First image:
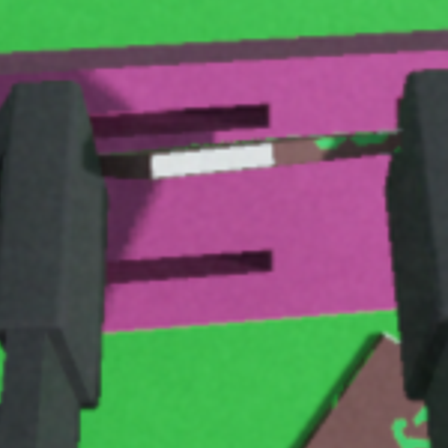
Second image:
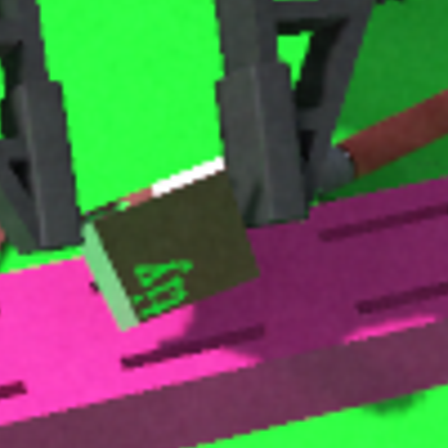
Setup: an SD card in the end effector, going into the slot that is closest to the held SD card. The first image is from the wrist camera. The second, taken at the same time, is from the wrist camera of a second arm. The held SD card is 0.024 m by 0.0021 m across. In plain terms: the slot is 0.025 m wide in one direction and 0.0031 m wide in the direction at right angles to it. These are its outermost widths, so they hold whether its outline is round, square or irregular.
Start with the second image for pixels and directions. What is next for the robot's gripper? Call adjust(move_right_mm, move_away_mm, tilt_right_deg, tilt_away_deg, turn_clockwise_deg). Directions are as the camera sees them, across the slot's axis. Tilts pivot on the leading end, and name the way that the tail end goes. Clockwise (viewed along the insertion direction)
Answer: adjust(0.6, -1.8, 10, 17, 0)
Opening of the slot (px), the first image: (166, 121)
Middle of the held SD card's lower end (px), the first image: (173, 156)
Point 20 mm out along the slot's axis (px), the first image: (179, 165)
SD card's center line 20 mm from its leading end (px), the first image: (236, 154)
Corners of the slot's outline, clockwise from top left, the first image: (60, 115), (269, 103), (270, 128), (62, 141)
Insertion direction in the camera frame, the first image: [-0.12, -0.33, 0.93]
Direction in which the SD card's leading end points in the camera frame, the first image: [-0.35, -0.07, 0.93]
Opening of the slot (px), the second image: (195, 347)
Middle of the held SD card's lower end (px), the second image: (189, 299)
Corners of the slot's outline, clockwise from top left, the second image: (118, 357), (264, 323), (270, 336), (124, 370)
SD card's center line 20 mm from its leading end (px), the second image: (163, 235)
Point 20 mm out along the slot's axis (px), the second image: (191, 255)
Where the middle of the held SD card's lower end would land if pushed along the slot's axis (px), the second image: (191, 339)
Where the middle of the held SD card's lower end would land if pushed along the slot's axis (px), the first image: (168, 137)
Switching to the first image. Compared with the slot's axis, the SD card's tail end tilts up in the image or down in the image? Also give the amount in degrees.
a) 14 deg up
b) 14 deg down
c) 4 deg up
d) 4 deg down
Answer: a
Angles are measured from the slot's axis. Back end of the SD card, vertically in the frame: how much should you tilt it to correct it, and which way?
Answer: 14°, down
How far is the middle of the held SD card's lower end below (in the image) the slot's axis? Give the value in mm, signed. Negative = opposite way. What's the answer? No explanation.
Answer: +2
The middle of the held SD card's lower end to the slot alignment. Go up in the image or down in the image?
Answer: Up
